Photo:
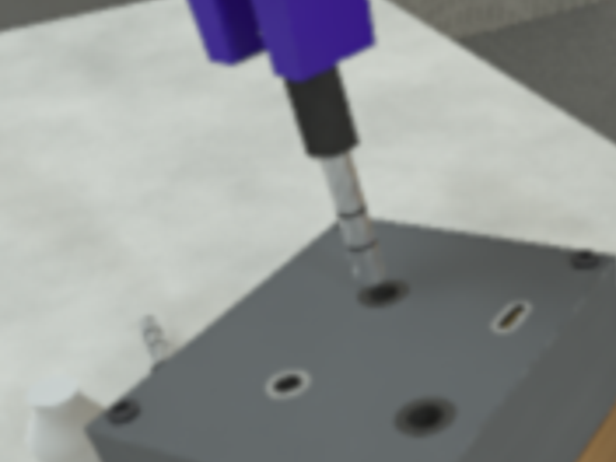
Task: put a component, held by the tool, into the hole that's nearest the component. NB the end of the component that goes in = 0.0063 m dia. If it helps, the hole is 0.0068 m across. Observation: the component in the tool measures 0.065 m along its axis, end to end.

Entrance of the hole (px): (383, 293)
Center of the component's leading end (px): (372, 282)
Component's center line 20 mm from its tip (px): (346, 195)
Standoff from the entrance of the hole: 1.8 mm
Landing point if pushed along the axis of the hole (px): (374, 289)
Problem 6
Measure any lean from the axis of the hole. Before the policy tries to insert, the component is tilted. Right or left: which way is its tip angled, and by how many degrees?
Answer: Right, 1.7 degrees
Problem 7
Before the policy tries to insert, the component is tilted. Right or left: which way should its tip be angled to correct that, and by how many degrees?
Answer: Left, 1.7 degrees
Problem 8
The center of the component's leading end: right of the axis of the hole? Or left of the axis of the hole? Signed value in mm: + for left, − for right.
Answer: 1.5
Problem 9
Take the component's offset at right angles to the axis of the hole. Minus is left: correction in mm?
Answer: 1.5 mm
